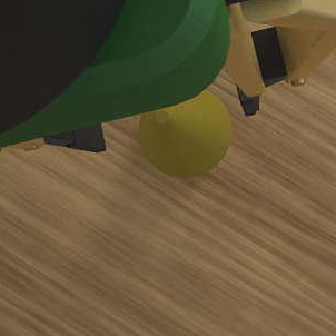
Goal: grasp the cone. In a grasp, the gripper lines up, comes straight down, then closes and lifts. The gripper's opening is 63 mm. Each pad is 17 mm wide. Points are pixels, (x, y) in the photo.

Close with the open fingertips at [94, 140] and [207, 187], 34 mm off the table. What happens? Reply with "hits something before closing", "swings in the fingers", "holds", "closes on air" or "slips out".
closes on air
